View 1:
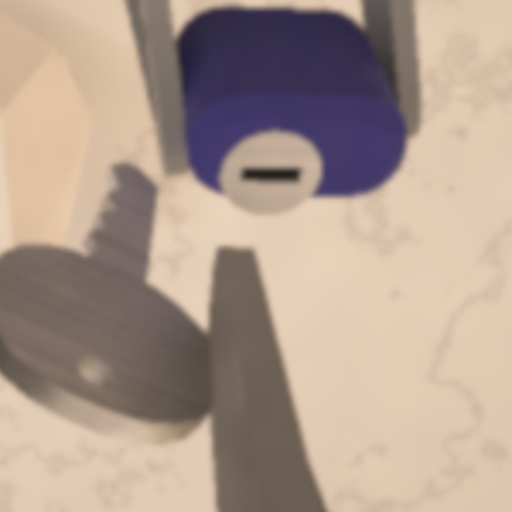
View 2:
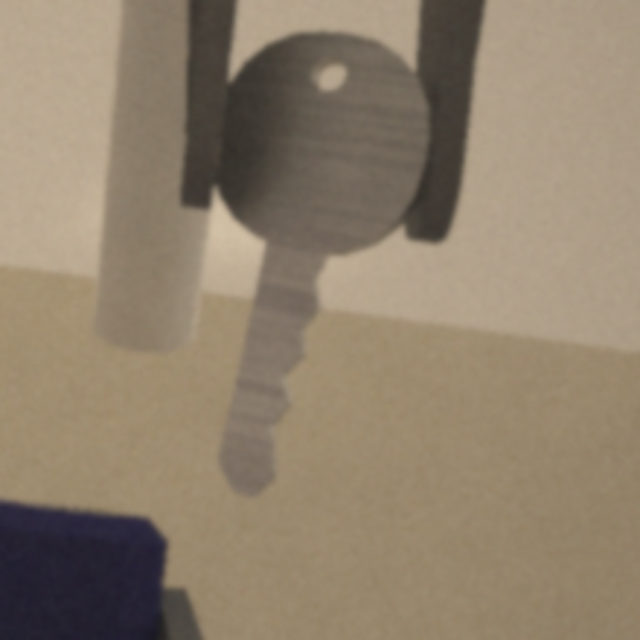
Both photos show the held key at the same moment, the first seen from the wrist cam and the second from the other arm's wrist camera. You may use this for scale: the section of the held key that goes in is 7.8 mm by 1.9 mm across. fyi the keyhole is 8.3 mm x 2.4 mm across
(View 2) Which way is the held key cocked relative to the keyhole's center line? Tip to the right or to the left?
left
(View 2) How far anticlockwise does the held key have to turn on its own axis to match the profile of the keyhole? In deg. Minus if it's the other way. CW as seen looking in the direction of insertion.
22
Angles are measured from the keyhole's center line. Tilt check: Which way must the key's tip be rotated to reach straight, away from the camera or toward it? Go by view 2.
The tip must be rotated 9° toward the camera.
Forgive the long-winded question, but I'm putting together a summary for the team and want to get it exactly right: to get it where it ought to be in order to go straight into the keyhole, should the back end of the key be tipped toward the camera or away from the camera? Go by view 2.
Away
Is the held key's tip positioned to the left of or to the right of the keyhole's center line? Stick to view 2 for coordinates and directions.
right
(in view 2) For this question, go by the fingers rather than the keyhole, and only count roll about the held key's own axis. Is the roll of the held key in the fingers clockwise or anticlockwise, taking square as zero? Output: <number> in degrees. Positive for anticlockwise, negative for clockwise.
-23
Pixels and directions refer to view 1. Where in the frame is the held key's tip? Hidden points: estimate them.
(130, 170)
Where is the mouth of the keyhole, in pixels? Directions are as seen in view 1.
(271, 174)
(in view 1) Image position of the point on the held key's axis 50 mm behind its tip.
(89, 391)
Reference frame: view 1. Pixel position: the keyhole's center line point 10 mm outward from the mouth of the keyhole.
(282, 217)
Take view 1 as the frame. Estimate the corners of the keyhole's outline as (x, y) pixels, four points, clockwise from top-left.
(241, 166), (302, 167), (299, 182), (240, 181)
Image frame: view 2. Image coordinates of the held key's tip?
(245, 494)
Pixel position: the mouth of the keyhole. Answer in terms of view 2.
(74, 508)
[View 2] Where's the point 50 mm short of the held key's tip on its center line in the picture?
(334, 66)
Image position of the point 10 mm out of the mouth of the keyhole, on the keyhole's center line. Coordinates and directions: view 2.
(83, 424)
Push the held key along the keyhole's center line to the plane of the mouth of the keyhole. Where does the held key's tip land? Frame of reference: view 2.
(241, 527)
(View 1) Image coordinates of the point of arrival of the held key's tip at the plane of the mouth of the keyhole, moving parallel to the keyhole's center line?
(129, 155)
